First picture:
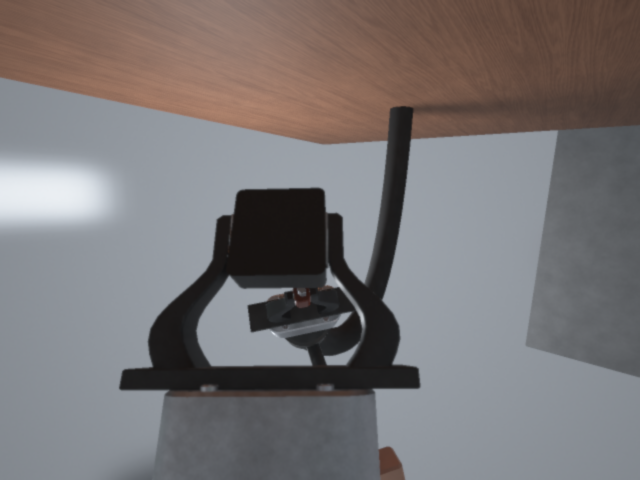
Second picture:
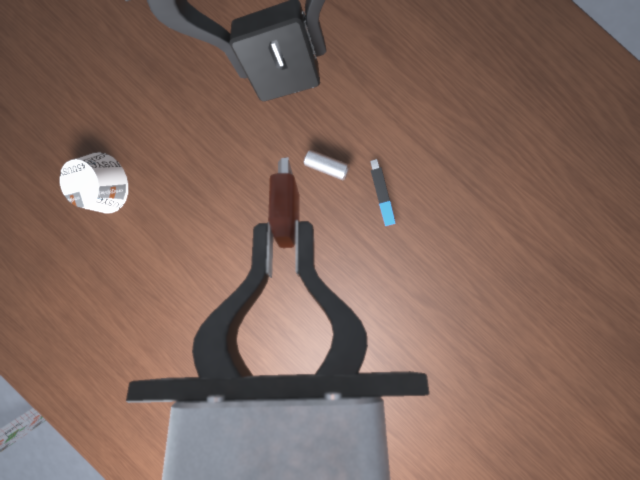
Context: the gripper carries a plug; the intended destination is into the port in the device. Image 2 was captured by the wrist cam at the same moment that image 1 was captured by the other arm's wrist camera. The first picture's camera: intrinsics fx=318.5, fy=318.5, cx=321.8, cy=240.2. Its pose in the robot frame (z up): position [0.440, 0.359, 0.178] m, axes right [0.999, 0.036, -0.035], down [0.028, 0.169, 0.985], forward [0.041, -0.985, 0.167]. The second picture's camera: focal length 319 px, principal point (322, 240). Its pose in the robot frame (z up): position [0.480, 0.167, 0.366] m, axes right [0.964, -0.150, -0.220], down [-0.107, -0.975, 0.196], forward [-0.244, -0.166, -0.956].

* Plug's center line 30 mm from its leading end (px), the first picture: (301, 292)
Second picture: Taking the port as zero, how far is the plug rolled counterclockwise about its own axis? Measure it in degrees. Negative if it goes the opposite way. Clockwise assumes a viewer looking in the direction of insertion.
-11
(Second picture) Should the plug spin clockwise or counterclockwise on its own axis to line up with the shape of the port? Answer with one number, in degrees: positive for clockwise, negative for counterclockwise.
-11
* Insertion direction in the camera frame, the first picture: [-0.03, -0.43, -0.90]
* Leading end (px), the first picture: (300, 281)
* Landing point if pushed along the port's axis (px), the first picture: (286, 236)
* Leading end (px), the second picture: (285, 167)
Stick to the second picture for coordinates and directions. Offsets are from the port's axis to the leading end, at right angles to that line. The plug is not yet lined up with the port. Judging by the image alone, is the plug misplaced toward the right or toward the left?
Toward the right
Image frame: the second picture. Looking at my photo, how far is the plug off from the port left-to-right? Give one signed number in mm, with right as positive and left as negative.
+3 mm
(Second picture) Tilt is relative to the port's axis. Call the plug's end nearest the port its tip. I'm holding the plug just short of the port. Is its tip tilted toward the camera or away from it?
Toward the camera.
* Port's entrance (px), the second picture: (277, 56)
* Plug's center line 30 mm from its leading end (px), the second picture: (284, 232)
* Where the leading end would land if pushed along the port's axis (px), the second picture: (283, 74)
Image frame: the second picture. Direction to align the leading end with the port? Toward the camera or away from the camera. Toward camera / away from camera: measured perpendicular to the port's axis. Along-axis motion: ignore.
Toward
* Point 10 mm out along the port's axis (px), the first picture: (290, 266)
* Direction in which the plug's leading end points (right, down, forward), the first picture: [0.04, -0.37, -0.93]
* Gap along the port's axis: 59 mm
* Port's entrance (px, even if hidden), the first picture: (287, 257)
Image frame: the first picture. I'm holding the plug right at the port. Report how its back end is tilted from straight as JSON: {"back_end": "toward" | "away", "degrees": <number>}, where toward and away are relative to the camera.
{"back_end": "away", "degrees": 5}
